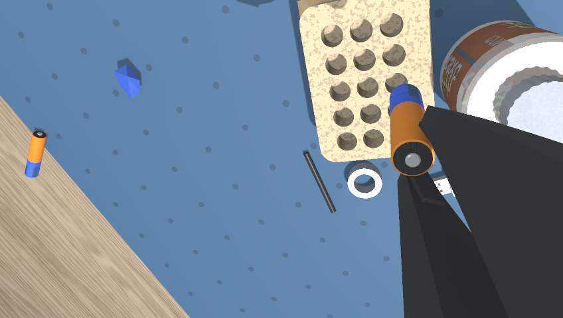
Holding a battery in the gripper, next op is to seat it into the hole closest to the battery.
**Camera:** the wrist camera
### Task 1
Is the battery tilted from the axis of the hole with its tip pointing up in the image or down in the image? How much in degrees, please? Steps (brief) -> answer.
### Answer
Tip at (405, 98)
30 mm back along its center line: (409, 135)
If it were straight, that would be at (413, 127)
The difference has a component of 7.5 px down in the image
At about 3.4 px/mm, that's 7.5 / 3.4 = 2.2 mm
Its tail end leans asin(2.2 / 30) = 4° that way, so its tip points up in the image
Answer: 4° up
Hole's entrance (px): (393, 55)
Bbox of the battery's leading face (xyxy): [390, 83, 420, 111]
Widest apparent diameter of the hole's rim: 24 px
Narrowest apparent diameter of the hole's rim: 22 px
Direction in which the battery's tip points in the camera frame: [0.22, -0.48, 0.85]

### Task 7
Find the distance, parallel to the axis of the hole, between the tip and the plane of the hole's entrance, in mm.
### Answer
Unclear from nearly end-on: about 74 to 98 mm. A look from the side would settle it.
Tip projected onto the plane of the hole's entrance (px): (393, 53)
